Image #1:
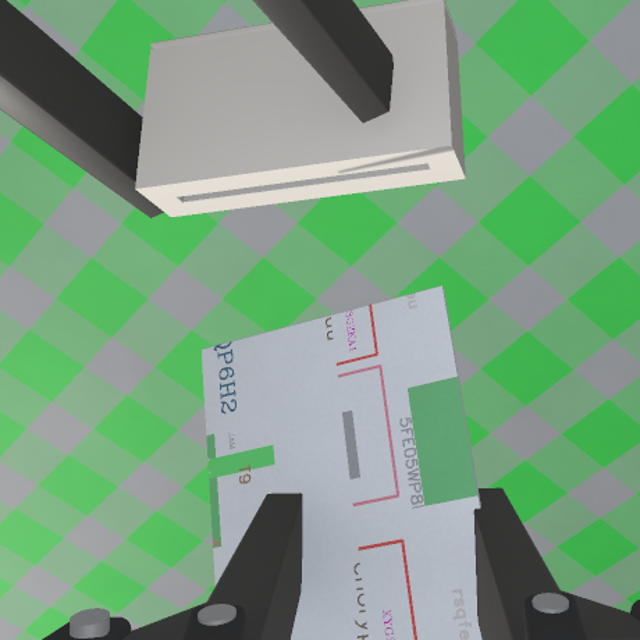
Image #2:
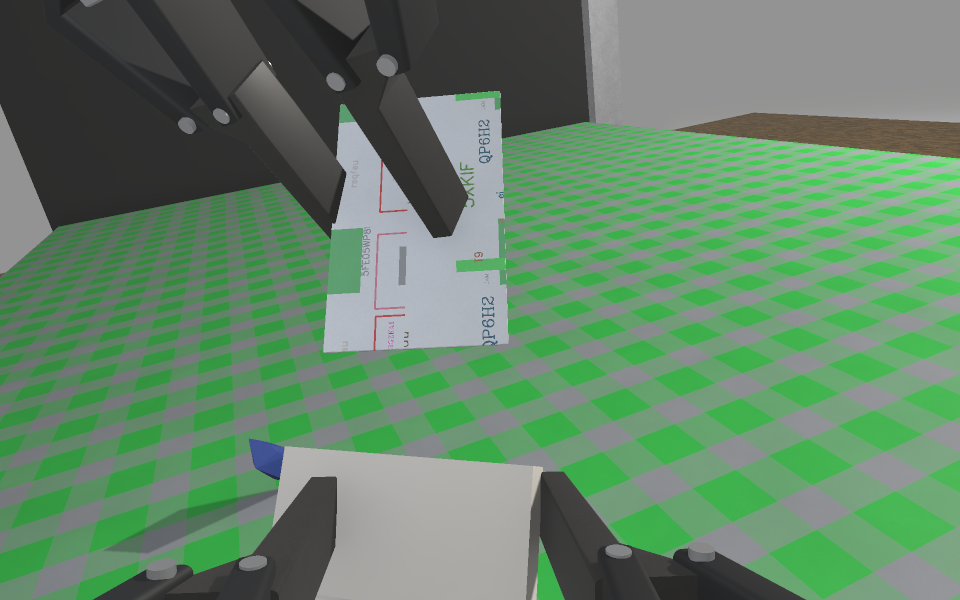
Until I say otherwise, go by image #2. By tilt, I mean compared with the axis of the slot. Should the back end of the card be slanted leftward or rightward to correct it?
It should be slanted rightward.
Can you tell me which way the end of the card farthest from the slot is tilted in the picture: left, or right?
Left
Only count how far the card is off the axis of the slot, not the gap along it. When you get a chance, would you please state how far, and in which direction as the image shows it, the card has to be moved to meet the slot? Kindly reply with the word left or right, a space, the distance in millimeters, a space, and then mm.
right 3 mm
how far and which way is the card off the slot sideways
3 mm left
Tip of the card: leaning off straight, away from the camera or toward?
Toward
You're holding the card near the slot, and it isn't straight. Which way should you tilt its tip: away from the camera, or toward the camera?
away
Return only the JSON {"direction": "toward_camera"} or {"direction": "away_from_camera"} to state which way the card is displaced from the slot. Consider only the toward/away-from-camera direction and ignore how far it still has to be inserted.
{"direction": "away_from_camera"}
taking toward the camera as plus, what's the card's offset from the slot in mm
-3 mm
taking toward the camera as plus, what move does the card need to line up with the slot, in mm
+3 mm
